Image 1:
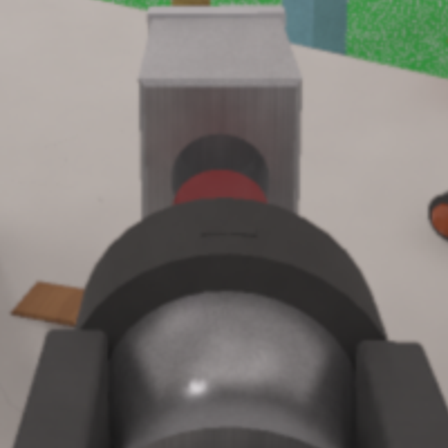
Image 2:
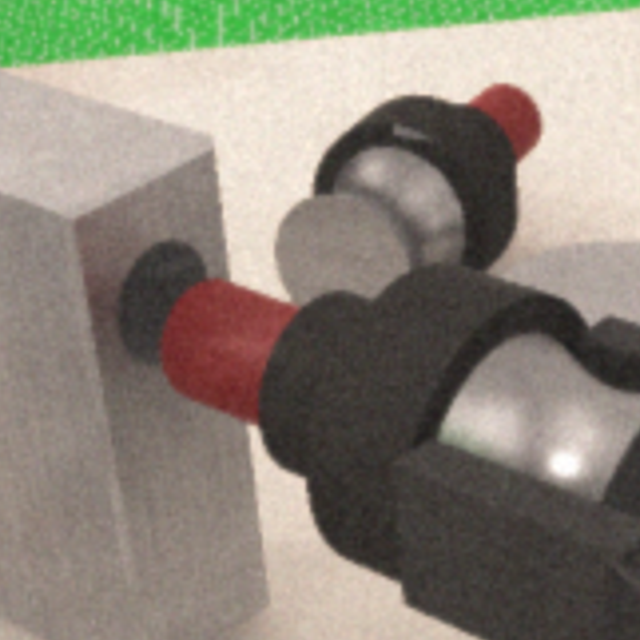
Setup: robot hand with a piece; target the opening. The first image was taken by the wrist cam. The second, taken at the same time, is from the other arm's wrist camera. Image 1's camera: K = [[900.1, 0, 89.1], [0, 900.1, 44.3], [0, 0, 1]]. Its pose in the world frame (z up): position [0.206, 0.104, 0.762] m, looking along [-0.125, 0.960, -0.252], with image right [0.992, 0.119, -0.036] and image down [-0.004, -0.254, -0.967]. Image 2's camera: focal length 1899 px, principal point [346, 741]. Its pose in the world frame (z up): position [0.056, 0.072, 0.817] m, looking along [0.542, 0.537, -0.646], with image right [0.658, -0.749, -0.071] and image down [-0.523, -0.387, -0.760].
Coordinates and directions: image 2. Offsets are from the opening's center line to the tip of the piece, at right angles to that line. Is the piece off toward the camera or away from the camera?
away from the camera

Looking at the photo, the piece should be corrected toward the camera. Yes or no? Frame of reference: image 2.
Yes

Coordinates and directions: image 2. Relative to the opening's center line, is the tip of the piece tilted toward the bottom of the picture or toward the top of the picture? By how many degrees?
0°

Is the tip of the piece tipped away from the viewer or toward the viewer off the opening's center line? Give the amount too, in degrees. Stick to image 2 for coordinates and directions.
0°
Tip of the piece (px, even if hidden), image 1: [220, 213]
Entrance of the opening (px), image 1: [220, 179]
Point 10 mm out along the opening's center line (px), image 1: [221, 204]
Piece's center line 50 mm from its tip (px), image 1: [229, 403]
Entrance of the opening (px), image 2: [163, 303]
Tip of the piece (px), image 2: [202, 337]
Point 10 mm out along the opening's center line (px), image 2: [217, 323]
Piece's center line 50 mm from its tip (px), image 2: [500, 452]
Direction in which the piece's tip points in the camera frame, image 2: [-0.75, -0.39, 0.54]
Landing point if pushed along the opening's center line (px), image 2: [166, 324]
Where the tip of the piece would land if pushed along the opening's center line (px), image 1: [219, 196]

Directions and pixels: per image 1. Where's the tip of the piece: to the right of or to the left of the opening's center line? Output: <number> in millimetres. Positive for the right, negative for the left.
-0.2
